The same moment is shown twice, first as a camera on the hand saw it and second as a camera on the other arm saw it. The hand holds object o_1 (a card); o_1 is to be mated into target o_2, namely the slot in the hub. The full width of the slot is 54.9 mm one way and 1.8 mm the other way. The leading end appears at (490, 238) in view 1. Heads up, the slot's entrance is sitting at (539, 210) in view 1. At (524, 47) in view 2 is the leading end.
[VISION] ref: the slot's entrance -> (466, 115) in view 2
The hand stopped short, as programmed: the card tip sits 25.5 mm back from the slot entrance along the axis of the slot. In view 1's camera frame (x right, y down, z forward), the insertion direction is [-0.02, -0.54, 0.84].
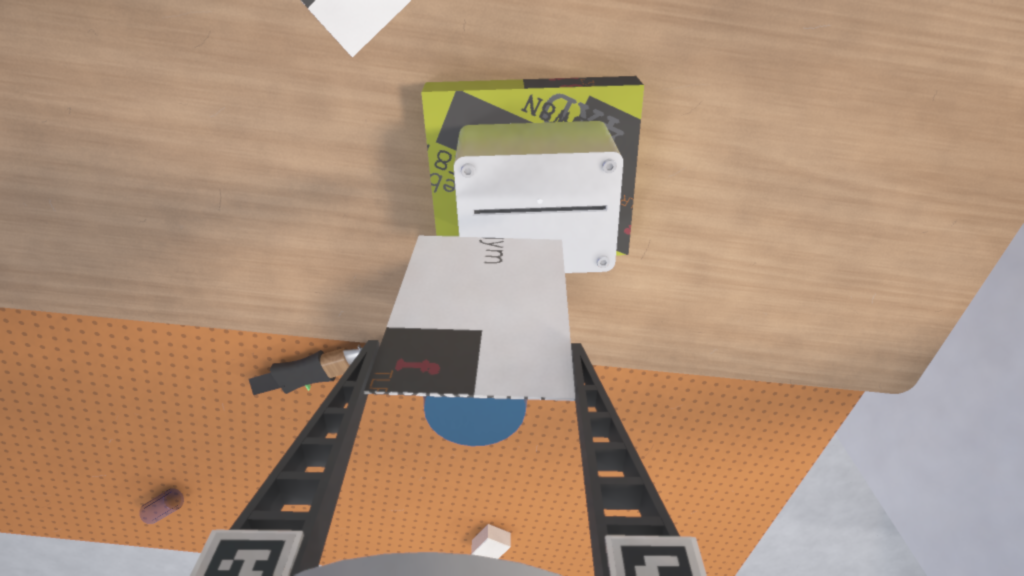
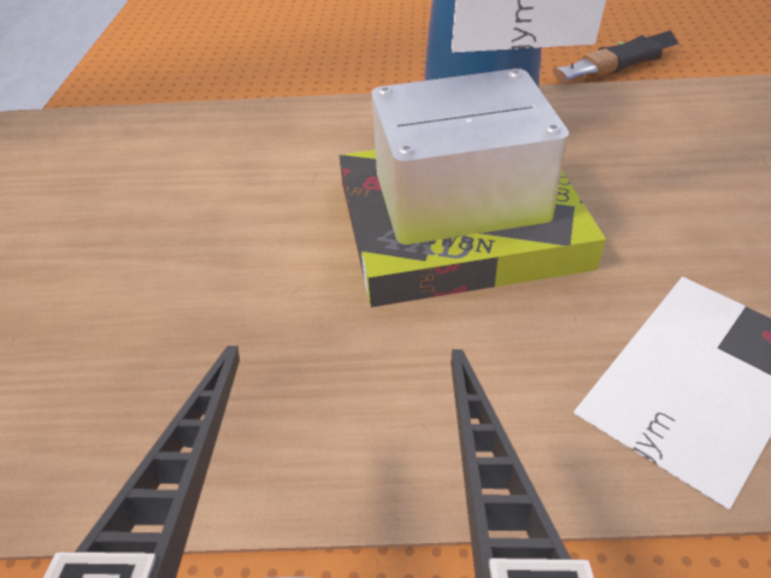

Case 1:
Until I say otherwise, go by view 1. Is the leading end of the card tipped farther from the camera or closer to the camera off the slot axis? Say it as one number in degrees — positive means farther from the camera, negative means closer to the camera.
0

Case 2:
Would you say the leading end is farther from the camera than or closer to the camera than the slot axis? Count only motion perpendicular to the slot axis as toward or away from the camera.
Closer

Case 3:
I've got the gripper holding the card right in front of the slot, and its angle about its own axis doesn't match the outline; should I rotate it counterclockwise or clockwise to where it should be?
Rotate it 2° counterclockwise.

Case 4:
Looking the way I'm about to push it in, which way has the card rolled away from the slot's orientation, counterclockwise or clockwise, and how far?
Clockwise, 2°.

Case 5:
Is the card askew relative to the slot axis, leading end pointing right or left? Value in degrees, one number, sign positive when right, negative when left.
3

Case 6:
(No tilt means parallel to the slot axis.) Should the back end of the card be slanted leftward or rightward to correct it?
It should be slanted rightward.

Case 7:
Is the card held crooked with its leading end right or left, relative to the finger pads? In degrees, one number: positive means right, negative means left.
1
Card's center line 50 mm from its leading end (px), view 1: (480, 315)
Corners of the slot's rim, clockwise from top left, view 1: (475, 210), (604, 206), (604, 210), (475, 214)
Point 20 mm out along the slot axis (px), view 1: (543, 232)
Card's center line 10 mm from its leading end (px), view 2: (528, 20)
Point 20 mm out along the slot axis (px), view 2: (468, 67)
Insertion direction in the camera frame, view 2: [0.04, 0.69, 0.72]
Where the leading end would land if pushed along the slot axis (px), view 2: (516, 109)
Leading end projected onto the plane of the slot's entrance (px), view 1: (490, 209)
